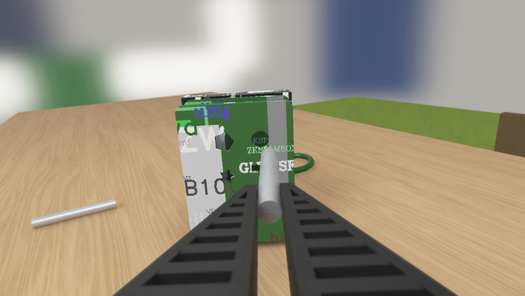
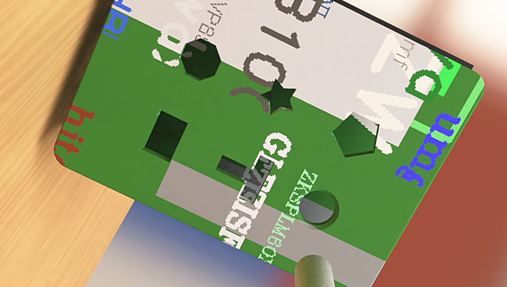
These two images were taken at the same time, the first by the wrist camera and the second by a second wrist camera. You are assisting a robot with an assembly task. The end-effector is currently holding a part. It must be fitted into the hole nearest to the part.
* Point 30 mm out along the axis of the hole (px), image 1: (260, 155)
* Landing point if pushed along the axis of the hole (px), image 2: (309, 223)

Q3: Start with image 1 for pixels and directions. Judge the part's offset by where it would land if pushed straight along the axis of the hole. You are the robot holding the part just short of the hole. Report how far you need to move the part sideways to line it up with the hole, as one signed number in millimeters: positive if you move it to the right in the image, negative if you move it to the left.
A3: -4 mm
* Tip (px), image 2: (313, 272)
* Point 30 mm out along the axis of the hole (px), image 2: (322, 255)
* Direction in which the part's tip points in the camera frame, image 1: [0.03, -0.28, 0.96]
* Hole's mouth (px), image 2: (317, 209)
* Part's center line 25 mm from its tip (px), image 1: (269, 172)
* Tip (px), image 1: (268, 155)

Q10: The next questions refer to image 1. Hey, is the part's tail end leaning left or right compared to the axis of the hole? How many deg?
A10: Left, 1°
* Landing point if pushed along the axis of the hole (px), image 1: (267, 139)
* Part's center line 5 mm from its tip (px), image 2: (314, 281)
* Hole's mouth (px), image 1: (260, 140)

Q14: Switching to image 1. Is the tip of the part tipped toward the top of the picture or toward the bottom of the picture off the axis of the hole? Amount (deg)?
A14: 0°

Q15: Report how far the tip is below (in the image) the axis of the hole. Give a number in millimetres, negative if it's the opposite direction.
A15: 0

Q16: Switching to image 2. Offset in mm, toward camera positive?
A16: -4 mm
